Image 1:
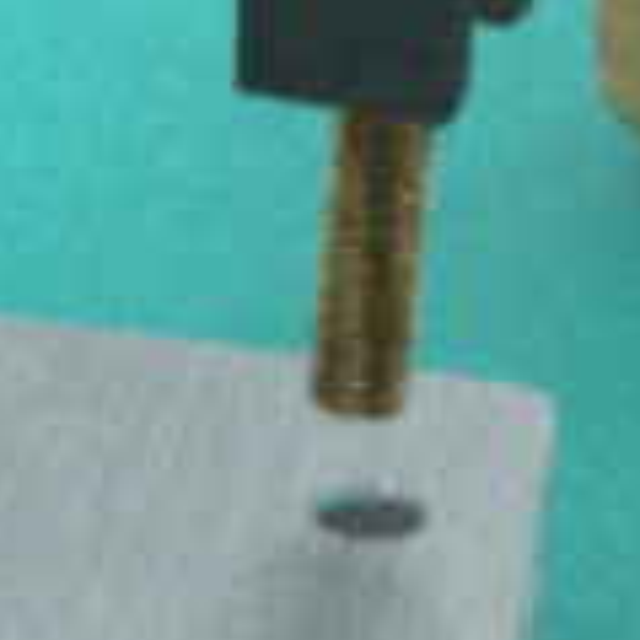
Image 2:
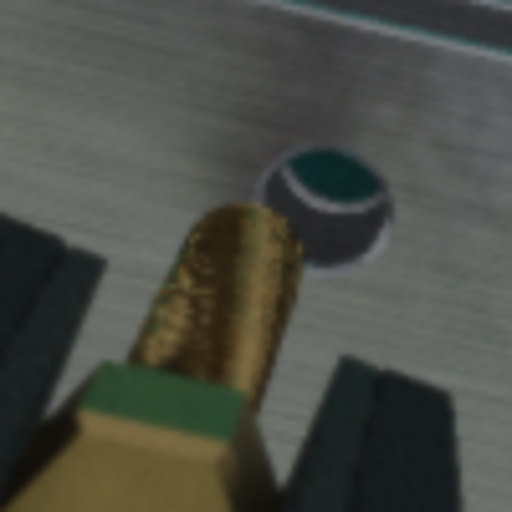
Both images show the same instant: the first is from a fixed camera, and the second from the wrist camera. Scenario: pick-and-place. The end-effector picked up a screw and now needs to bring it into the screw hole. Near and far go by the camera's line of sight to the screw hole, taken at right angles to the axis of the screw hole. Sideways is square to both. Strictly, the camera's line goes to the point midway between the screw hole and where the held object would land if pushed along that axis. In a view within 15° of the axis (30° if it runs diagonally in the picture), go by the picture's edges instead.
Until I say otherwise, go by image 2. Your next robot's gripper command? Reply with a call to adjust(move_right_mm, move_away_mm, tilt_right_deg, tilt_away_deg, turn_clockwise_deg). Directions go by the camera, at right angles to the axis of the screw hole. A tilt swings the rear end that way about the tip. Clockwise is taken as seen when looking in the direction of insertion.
adjust(3.7, -2.3, 0, 1, 0)
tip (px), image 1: [357, 401]
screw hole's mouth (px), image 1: [368, 511]
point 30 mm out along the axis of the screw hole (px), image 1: [398, 169]
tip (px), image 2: [243, 259]
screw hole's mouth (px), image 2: [322, 211]
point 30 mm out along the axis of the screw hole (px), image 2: [270, 367]
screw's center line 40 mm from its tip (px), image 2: [146, 497]
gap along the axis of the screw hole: 0.75 cm
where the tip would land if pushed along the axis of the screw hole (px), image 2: [257, 224]
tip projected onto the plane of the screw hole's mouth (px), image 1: [350, 484]
